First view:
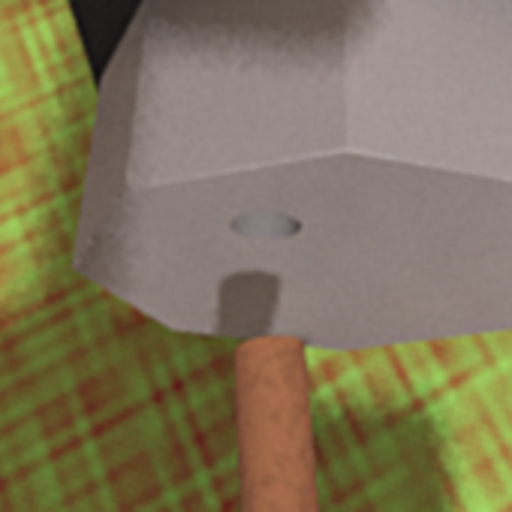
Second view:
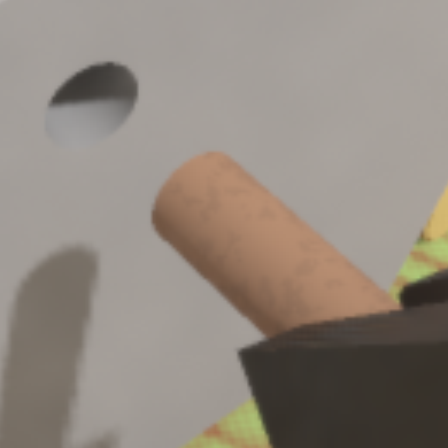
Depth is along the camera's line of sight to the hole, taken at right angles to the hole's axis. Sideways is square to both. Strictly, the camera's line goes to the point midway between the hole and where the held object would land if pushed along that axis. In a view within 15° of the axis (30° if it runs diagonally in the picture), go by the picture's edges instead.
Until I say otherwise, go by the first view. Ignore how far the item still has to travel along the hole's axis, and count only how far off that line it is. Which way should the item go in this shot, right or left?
It should go left.

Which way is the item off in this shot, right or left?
It's off to the right.

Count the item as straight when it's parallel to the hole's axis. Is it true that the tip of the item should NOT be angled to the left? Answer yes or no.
yes

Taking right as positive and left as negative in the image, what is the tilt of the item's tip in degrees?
-6°

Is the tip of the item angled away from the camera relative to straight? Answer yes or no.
yes

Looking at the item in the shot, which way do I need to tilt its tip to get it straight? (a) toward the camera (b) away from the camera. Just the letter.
a

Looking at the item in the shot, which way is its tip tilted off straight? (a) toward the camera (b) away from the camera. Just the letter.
b

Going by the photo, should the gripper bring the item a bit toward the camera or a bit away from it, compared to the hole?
A bit away from the camera, 2 mm.

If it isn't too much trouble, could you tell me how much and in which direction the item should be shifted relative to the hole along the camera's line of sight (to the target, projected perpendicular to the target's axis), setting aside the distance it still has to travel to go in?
2 mm away from the camera

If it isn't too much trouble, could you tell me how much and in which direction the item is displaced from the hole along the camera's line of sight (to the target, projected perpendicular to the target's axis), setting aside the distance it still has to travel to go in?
2 mm toward the camera
